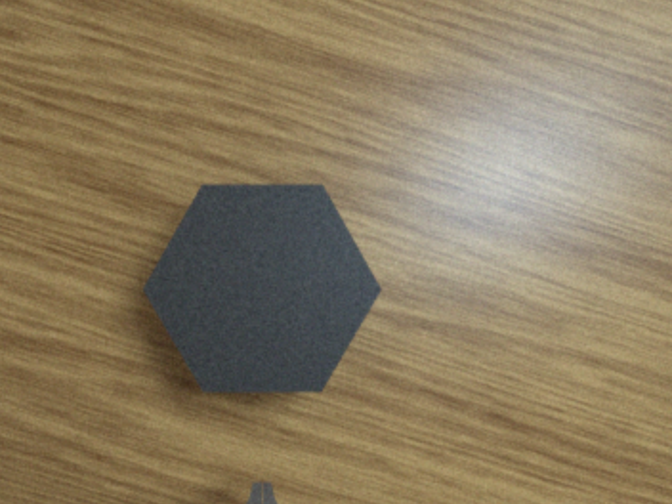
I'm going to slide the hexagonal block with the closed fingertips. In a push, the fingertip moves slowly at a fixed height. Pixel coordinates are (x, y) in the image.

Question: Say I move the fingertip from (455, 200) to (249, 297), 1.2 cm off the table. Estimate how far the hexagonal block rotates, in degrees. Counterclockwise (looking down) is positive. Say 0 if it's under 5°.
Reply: 0
